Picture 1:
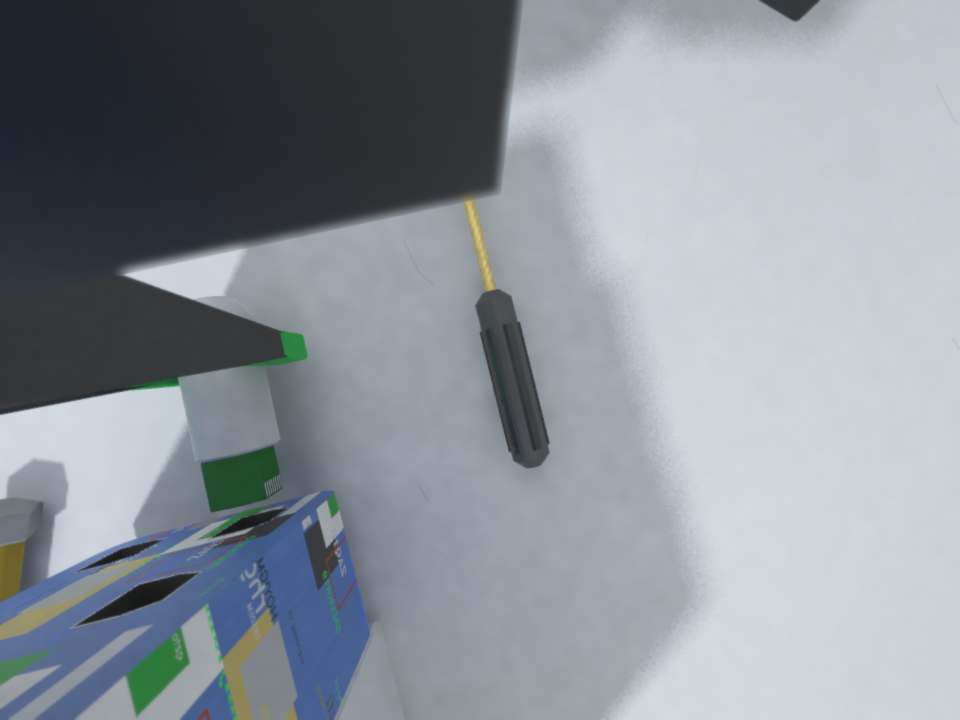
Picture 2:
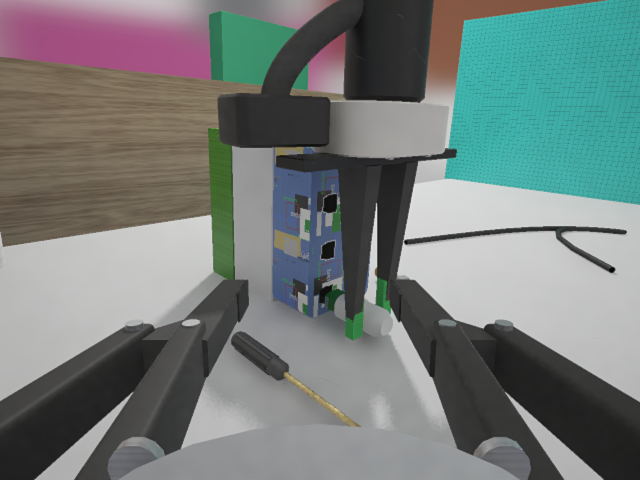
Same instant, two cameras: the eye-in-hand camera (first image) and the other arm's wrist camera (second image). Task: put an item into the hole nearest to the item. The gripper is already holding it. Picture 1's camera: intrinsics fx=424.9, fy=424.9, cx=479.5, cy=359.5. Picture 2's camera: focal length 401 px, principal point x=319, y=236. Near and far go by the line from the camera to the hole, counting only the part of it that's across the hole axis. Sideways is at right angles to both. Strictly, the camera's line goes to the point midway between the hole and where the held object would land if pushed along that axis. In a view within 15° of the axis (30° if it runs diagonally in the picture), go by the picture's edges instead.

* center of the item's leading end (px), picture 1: x=250, y=499
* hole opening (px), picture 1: x=252, y=521
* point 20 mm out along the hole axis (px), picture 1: x=233, y=445
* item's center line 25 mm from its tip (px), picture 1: x=230, y=404
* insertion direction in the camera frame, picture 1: [0.25, 0.97, 0.00]
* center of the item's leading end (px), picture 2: x=331, y=298
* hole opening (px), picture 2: x=325, y=294
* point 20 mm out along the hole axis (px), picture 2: x=346, y=303
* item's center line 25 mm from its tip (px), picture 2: x=356, y=311
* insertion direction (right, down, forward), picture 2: [-0.69, -0.23, 0.68]
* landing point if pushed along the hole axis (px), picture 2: x=325, y=296
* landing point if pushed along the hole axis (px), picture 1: x=255, y=519

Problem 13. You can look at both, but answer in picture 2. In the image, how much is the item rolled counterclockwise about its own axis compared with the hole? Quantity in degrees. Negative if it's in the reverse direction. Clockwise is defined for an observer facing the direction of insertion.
1

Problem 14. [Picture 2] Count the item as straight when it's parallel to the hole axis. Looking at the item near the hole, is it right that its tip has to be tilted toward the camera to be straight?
Yes

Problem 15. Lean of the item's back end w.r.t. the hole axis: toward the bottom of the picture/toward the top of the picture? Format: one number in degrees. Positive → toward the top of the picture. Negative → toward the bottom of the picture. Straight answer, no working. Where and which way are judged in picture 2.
-1

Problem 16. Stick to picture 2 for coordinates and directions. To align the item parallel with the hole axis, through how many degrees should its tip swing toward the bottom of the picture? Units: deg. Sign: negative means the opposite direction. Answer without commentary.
1
